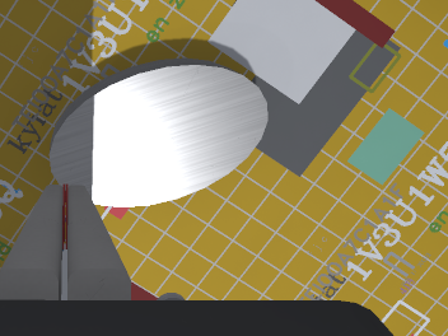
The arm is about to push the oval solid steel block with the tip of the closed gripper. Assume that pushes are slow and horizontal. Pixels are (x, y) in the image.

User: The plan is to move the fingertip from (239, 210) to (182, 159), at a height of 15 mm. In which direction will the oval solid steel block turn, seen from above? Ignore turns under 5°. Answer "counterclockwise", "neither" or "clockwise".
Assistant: neither
